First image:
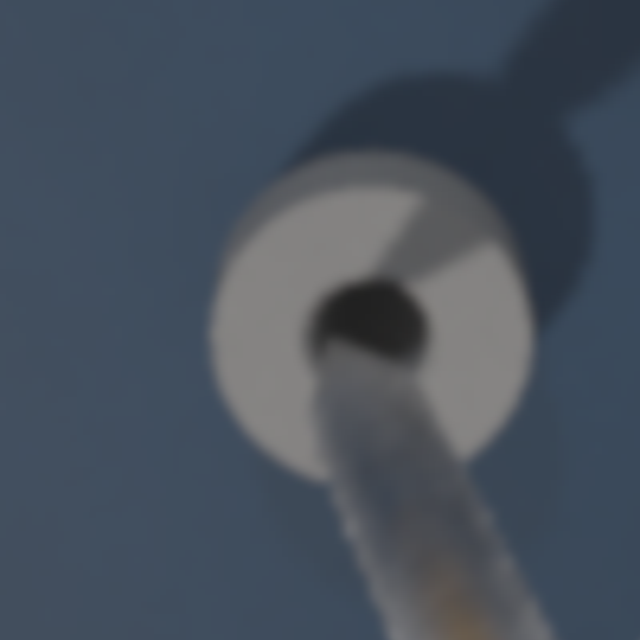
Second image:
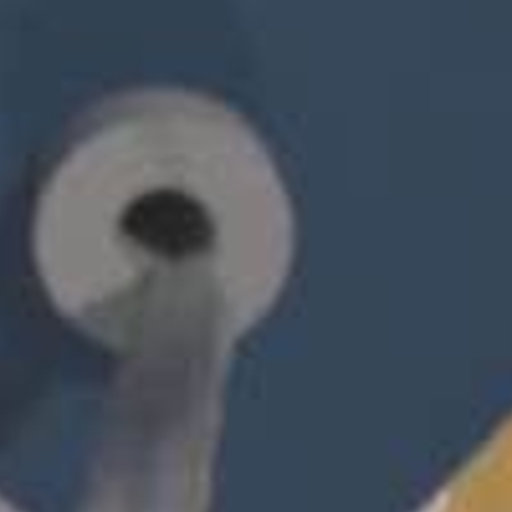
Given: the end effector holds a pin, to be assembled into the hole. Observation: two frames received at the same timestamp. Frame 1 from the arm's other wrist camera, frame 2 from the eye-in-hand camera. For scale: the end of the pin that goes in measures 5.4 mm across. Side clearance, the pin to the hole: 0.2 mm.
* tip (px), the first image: (334, 345)
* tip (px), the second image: (196, 254)
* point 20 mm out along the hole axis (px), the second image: (204, 396)
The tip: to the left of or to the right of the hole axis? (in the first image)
left
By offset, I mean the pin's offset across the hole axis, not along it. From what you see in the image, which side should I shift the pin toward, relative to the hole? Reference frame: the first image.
The right
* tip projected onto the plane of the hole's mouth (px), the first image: (334, 332)
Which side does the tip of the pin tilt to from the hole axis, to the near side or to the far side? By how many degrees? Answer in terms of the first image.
1 deg to the far side
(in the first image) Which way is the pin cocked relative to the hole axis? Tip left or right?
left
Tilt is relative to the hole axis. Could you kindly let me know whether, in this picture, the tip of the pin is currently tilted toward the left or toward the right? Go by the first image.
The tip is tilted toward the left.
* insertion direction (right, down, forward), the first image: [0.01, -0.18, 0.98]
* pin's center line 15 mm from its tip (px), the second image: (171, 372)
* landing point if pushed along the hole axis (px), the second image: (193, 243)
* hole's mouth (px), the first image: (371, 339)
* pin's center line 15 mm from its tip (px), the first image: (400, 487)
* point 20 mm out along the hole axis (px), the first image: (371, 543)
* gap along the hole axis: 1.5 mm
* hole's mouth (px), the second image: (164, 238)
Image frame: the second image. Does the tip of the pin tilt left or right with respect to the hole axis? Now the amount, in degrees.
11 deg right
